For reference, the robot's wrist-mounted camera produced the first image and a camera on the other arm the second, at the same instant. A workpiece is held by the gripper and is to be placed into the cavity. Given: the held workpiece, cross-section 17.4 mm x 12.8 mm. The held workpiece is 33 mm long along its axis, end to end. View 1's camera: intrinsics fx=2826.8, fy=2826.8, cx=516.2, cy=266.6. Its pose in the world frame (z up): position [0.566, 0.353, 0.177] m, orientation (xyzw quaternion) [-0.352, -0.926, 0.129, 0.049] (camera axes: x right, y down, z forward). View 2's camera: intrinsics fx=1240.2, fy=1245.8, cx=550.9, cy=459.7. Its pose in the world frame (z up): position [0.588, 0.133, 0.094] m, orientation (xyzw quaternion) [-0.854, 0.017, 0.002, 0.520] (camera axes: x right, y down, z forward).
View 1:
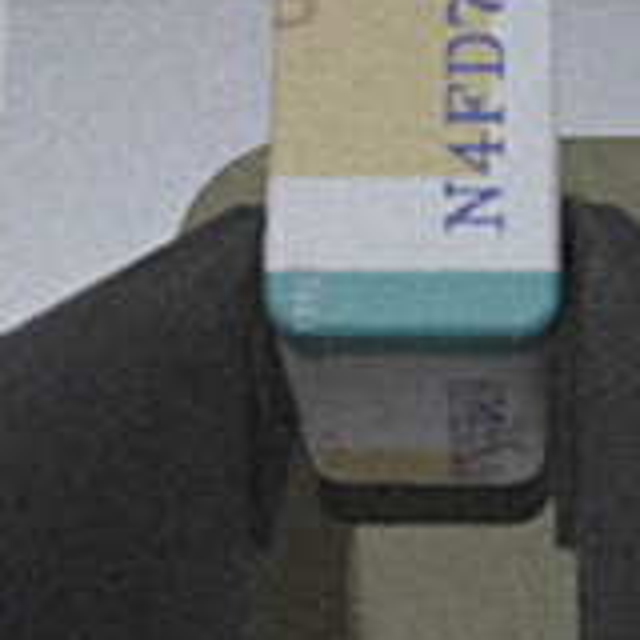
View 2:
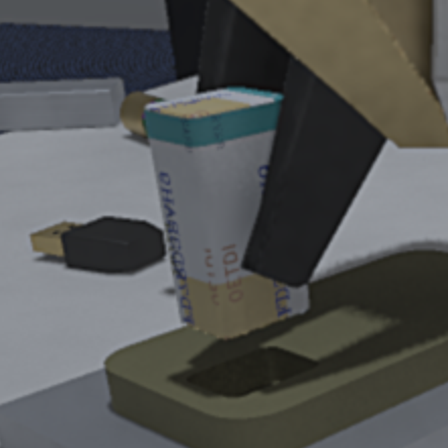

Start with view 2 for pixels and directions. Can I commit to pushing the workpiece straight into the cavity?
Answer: Yes. It's lined up and straight, so guide it straight in.
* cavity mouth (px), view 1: x=434, y=370
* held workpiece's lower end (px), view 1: x=429, y=331
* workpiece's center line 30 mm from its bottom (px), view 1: x=415, y=165
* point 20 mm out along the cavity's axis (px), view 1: x=423, y=279
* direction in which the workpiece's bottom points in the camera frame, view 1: [-0.01, 0.27, 0.96]
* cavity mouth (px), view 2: x=253, y=371
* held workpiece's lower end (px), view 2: x=246, y=316
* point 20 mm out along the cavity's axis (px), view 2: x=236, y=251
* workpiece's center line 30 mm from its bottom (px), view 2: x=217, y=123
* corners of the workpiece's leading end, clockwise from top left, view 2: x=176, y=323, x=264, y=293, x=314, y=308, x=225, y=341
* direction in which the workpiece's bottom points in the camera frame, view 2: [0.03, 0.89, 0.45]
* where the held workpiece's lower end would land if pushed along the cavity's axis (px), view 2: x=253, y=371
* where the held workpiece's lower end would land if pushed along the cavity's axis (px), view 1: x=434, y=371
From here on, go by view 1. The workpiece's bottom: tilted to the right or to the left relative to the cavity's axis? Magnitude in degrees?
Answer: 0°
